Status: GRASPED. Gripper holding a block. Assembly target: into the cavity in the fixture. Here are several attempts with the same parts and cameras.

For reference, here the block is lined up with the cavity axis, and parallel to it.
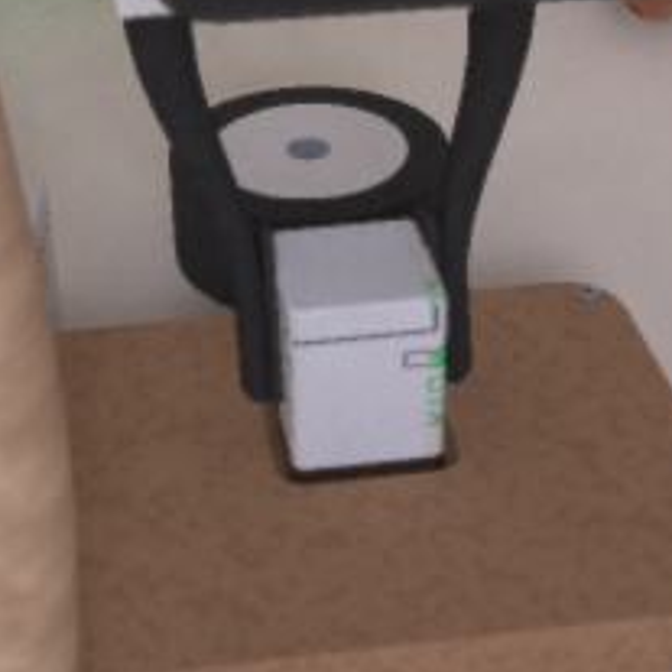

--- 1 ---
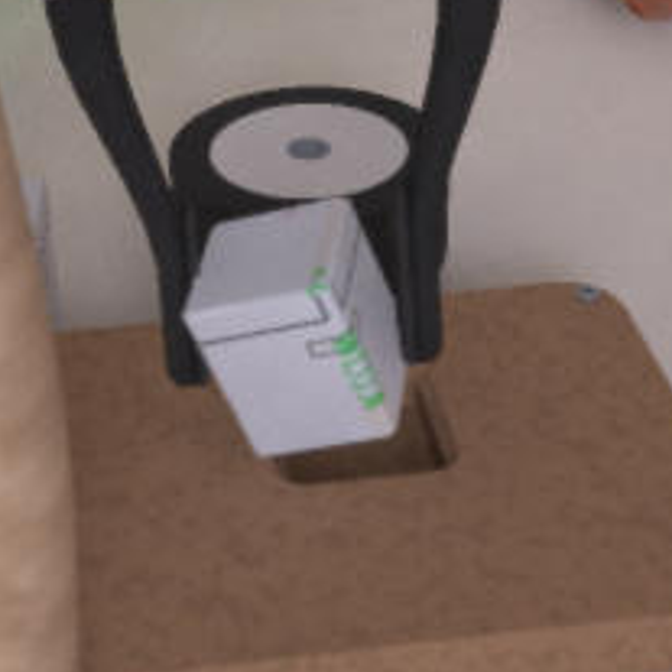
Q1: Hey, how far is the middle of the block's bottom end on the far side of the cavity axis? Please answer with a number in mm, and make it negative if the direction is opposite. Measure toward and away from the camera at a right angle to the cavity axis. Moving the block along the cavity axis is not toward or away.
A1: -0.4

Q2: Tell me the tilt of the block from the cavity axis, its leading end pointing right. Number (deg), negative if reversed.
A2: +20

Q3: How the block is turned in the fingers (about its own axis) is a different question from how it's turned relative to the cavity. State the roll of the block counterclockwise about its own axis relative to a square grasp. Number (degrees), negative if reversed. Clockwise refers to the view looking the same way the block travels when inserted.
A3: -19

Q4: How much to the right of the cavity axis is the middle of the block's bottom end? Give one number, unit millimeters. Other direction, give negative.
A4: -3.1
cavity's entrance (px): (355, 420)

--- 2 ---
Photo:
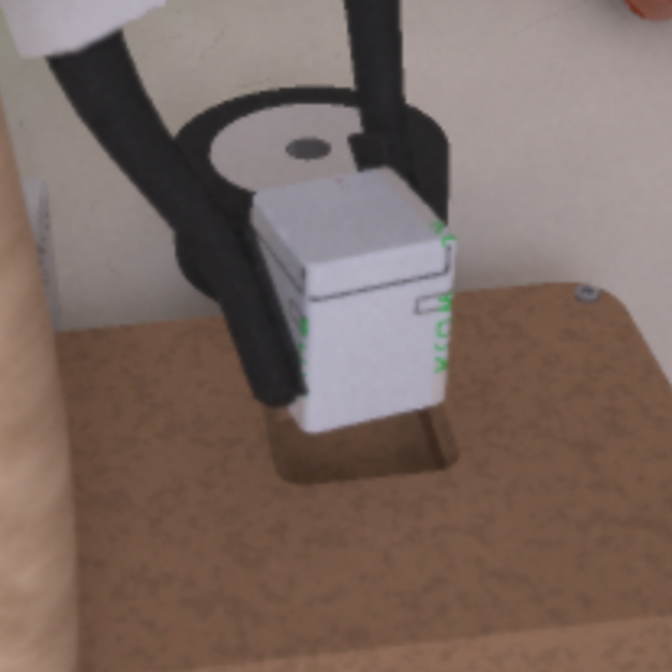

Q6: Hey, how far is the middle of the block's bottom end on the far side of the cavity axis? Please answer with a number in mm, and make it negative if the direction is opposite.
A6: -2.7

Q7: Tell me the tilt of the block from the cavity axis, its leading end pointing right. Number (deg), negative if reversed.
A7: -2

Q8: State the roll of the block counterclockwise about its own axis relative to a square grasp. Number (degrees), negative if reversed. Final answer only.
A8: -30

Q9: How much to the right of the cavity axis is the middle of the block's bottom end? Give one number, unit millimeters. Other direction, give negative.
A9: -1.4
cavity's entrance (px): (355, 420)

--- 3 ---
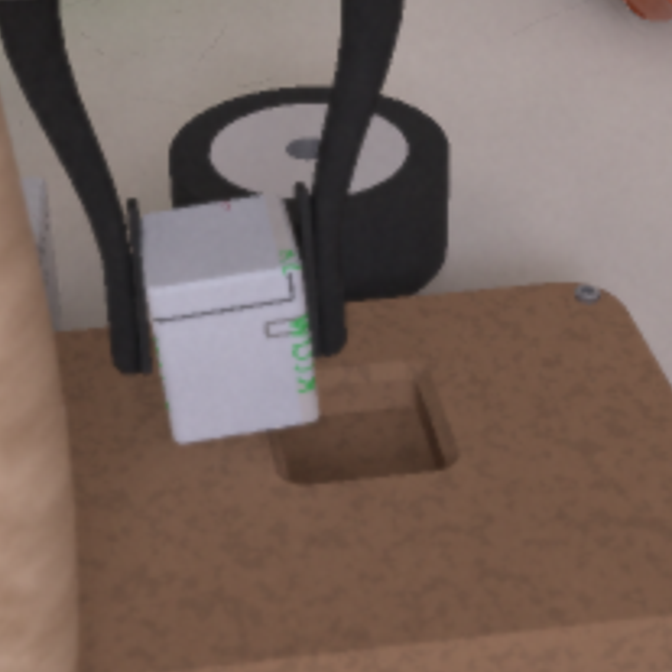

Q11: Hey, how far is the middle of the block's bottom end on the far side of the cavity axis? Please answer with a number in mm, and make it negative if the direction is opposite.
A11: +6.5

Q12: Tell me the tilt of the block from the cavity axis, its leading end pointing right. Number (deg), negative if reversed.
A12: +5

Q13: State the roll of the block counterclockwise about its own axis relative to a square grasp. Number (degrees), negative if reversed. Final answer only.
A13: 0

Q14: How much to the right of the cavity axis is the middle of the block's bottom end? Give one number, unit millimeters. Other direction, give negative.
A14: -18.0
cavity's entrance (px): (355, 420)

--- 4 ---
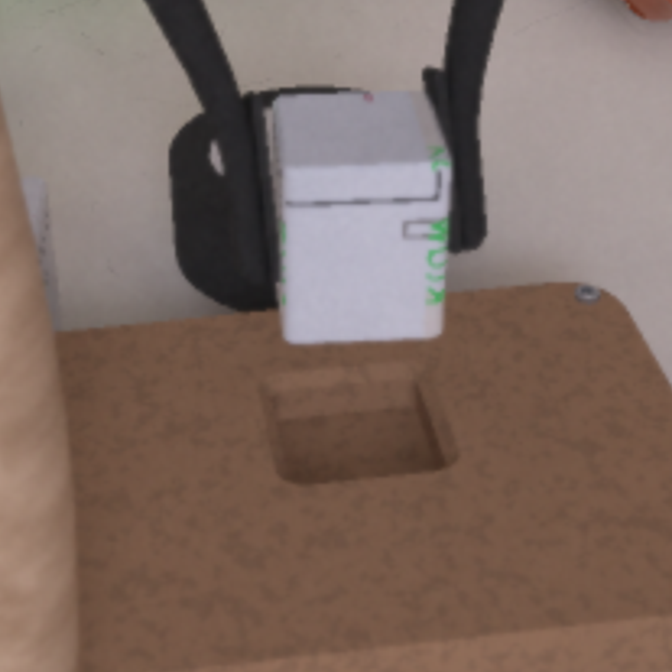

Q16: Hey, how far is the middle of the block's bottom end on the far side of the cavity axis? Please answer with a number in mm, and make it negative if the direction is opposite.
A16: -0.3

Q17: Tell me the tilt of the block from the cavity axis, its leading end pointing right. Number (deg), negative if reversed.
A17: -1

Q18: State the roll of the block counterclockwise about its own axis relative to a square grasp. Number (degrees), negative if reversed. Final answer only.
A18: -10

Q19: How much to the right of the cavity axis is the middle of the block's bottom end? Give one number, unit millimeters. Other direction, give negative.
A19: 0.0
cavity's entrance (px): (355, 420)

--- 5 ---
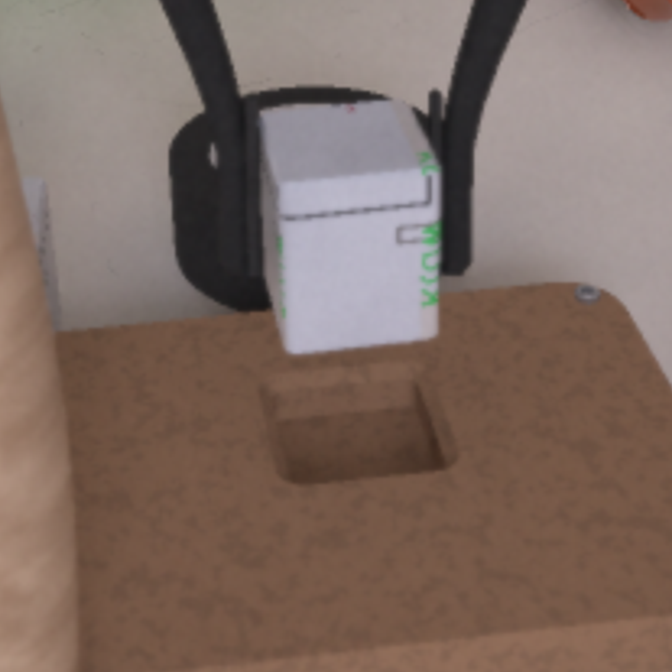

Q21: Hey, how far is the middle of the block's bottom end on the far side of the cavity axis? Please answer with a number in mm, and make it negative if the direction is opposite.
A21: +3.4

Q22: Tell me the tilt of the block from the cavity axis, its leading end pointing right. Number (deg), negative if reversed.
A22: +1

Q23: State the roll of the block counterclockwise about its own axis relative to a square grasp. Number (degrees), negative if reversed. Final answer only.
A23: +11

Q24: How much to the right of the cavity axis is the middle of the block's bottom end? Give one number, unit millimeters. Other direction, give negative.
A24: -0.9
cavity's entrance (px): (355, 420)

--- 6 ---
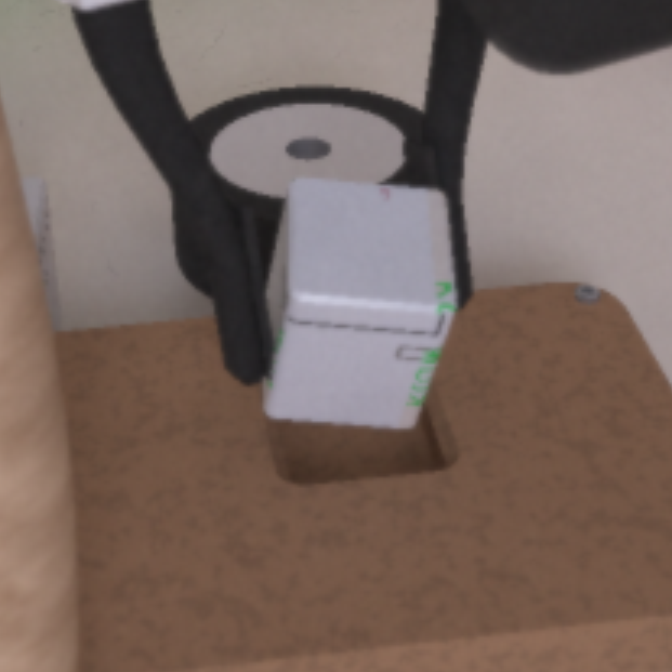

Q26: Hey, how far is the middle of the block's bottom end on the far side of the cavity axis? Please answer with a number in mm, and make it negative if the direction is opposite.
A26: -0.7

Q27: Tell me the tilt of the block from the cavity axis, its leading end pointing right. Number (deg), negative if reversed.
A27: -10

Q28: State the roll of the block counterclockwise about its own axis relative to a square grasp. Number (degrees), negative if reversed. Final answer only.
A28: -28

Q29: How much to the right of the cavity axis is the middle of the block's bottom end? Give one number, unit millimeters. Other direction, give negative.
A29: -2.7
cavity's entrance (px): (355, 420)
